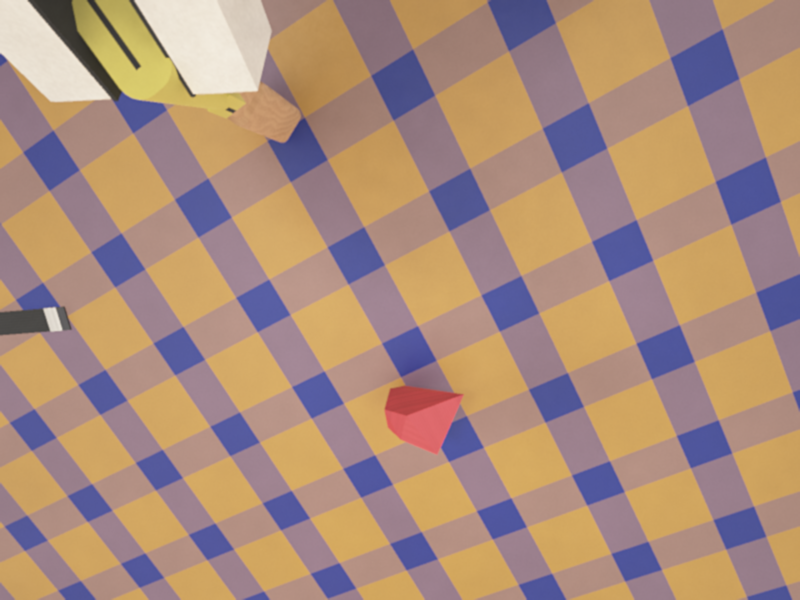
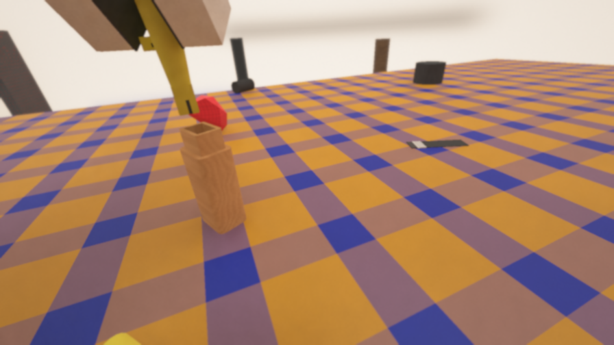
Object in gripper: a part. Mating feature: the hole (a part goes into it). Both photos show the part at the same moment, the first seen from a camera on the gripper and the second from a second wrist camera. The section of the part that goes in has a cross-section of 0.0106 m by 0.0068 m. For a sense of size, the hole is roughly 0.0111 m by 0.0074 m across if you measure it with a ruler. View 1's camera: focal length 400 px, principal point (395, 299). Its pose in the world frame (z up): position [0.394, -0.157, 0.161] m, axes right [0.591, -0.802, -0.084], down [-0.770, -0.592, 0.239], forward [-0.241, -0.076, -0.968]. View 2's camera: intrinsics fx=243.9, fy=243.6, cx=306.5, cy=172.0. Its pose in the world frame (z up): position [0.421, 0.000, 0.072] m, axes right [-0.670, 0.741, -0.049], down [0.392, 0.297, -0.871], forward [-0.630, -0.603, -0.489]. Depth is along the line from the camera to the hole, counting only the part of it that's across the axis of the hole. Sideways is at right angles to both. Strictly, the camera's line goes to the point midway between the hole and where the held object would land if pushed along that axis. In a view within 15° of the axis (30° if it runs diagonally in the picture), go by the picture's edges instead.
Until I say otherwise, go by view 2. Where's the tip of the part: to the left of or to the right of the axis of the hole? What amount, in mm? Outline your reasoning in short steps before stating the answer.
Leading end at (189, 111), hole at (199, 128)
Gap along the axis ≈ 5.3 mm
Pushed straight in, it lands at (192, 125)
Its miss has a component of 5.8 px left
Scale that way ≈ 2.82 px/mm
Offset = 5.8 / 2.82 = 2.1 mm
Final answer: 2.1 mm left
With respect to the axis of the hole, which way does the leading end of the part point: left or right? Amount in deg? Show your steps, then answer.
Leading end at (189, 111)
30 mm back along its center line: (160, 18)
If it were straight, that would be at (162, 18)
The difference has a component of 1.5 px left
At about 3.47 px/mm, that's 1.5 / 3.47 = 0.4 mm
Its rear end leans asin(0.4 / 30) = 1° that way, so its leading end points right
Final answer: 1 deg right
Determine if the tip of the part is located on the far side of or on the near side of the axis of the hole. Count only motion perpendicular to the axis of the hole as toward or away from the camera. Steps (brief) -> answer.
View 2: leading end at (189, 111), hole at (199, 128)
View 1: leading end at (224, 93), hole at (215, 82)
Let g be the gap along the axis, d the offset away from view 2's camera, and s the offset to the right in view 2
s ≈ -2.0 mm
In view 2 it looks 6.8 mm out along the axis: 0.96 g + 0.28 d = 6.8
In view 1 it looks -2.8 mm out along the axis: 0.5 g - 0.75 d + 0.44 s = -2.8
Solving: g = 5.3 mm, d = 6.1 mm
Final answer: far side
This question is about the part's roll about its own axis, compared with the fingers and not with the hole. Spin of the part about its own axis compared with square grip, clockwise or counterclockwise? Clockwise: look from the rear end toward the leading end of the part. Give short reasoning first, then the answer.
Across its leading end, its midline runs from (179, 113) to (198, 110)
Square in the fingers, that would run from (181, 112) to (197, 111)
So it's rolled about 31° counterclockwise
Final answer: counterclockwise
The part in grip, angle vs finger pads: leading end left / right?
right
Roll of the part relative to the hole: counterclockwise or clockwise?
clockwise
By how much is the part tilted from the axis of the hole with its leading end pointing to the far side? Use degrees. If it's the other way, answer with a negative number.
-2
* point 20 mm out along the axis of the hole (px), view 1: (170, 57)
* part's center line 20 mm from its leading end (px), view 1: (181, 71)
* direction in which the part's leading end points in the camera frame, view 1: [0.06, -0.26, 0.97]
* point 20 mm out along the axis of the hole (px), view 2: (183, 70)
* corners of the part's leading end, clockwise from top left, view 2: (179, 110), (196, 107), (199, 112), (180, 115)
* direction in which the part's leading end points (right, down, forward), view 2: [0.07, 0.88, 0.47]
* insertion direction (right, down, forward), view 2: [0.05, 0.87, 0.49]
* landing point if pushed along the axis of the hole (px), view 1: (234, 98)
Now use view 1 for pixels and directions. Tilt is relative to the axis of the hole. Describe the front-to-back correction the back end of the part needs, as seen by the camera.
Leaning away from the camera
